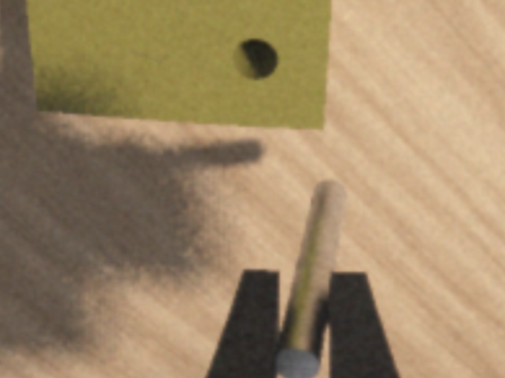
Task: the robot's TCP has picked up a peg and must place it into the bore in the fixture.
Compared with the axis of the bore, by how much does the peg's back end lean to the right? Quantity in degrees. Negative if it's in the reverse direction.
-7
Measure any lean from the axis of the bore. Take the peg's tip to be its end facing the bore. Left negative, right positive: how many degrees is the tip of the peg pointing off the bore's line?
7°
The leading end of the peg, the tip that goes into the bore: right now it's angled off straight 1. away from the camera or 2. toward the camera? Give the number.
1
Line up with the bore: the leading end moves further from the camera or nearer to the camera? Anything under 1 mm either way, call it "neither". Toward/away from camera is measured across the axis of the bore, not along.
Nearer
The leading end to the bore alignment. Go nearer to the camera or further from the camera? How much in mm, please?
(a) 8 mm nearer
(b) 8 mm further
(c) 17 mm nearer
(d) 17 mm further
c
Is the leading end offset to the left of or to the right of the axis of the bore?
Right
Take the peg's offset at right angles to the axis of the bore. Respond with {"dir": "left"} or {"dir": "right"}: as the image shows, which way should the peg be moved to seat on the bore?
{"dir": "left"}
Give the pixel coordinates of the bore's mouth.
[255, 59]
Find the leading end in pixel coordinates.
[329, 194]
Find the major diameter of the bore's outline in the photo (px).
46 px
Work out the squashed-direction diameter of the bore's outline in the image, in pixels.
41 px
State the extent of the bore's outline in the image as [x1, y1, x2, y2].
[232, 38, 278, 79]
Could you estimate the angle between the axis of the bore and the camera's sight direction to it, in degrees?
27 degrees
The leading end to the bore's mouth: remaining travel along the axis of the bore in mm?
2 mm
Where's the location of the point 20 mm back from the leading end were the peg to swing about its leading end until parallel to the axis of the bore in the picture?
[333, 307]
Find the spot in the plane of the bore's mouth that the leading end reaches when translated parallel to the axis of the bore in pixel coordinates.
[329, 184]
